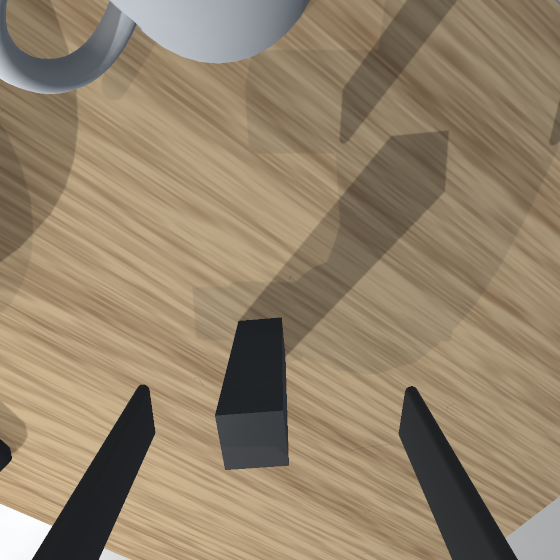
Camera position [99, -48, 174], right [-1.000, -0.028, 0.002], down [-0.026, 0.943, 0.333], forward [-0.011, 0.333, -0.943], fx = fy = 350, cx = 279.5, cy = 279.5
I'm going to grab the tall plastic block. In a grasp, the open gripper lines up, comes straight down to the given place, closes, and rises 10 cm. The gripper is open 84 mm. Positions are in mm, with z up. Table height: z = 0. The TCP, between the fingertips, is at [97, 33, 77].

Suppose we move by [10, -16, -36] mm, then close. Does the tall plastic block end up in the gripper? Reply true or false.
false

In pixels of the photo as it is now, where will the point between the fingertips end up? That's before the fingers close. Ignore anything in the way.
[254, 320]

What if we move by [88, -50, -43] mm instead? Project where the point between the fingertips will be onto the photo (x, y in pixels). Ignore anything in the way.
[63, 232]

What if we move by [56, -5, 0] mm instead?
[109, 394]

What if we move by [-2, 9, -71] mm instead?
[281, 333]

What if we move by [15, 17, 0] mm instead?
[233, 450]
